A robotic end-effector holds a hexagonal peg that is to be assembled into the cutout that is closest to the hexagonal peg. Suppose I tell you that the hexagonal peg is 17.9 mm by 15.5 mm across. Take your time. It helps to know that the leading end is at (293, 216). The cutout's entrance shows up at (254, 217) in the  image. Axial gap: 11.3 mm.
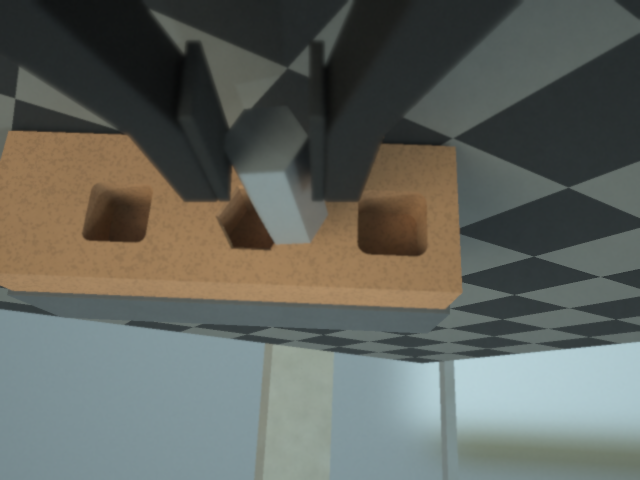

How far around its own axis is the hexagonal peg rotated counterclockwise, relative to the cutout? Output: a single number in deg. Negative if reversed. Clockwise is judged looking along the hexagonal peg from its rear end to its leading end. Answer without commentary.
2

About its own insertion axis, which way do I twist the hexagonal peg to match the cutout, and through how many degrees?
Clockwise, through 2 degrees.

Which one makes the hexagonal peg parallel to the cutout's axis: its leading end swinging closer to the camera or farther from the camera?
farther

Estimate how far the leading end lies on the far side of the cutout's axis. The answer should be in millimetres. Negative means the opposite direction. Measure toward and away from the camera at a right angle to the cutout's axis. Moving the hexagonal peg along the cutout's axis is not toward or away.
-7.2

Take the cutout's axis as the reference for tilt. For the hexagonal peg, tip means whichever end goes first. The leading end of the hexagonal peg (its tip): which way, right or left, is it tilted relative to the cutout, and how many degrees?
Right, 6°

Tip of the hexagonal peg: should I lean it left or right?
Left.
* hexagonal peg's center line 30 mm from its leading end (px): (269, 153)
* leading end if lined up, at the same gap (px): (249, 201)
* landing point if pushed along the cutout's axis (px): (296, 231)
